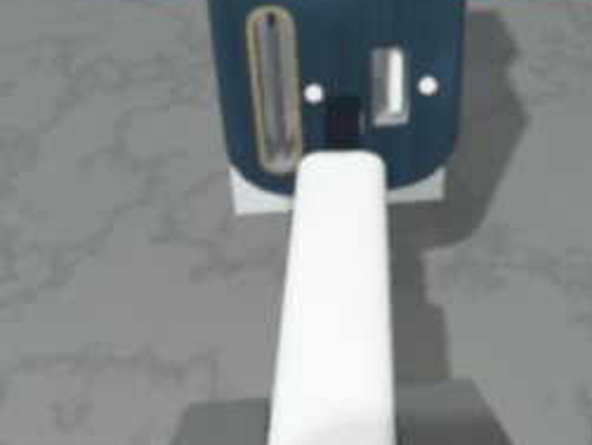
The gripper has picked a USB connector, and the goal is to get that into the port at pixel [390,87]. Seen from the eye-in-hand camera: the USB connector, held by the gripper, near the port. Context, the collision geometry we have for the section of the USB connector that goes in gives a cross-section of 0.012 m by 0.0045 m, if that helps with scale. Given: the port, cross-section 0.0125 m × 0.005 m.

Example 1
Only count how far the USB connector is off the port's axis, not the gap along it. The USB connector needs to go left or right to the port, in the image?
Right
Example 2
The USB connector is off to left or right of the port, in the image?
Left
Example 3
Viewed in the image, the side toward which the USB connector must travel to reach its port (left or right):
Right
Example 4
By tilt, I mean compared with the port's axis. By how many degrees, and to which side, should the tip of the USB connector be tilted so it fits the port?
6° to the left
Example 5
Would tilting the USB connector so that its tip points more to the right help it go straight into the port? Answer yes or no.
no
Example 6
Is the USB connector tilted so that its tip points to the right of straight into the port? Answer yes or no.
yes
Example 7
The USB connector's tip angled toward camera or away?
toward
